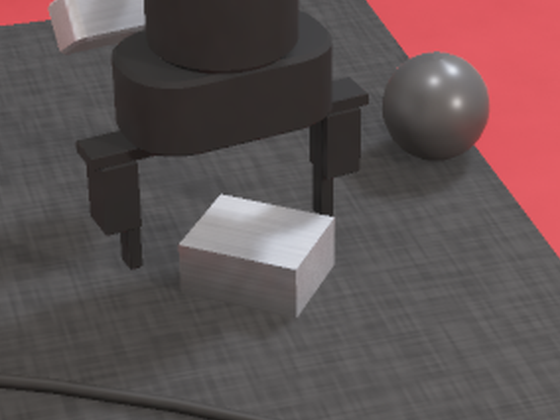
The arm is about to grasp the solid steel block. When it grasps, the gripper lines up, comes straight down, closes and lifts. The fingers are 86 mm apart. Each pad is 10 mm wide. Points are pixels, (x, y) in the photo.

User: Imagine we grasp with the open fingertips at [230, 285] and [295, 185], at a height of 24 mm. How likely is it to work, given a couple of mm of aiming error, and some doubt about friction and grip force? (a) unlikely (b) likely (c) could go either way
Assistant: c
